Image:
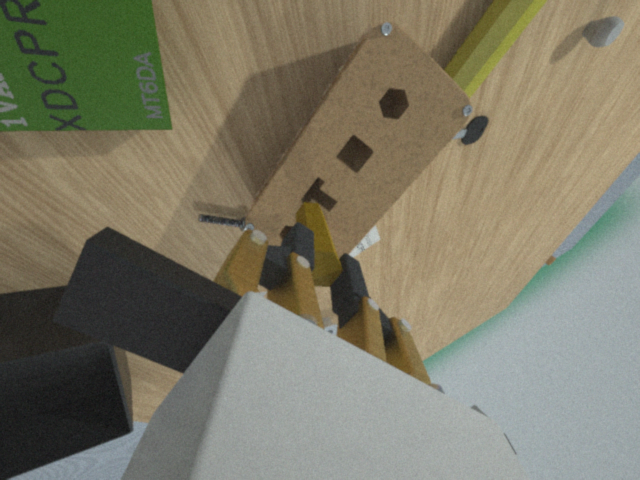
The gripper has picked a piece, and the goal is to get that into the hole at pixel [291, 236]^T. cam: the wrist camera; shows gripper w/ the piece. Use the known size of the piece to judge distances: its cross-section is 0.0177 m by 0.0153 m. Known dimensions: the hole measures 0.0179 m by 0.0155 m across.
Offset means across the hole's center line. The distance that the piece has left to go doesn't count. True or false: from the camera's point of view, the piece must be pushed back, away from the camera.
True
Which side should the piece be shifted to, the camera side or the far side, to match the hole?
The far side, 19.2 mm.
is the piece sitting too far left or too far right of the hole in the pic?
too far right
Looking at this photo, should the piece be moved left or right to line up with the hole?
It should be moved left.
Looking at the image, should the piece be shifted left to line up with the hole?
Yes
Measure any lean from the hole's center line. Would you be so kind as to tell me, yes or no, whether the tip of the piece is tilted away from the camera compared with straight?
Yes
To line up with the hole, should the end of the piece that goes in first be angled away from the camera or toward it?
toward
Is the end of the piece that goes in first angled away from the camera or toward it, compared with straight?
away
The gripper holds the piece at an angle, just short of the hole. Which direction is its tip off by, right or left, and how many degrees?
Left, 3 degrees
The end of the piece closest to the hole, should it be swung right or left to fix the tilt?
It should be swung right.
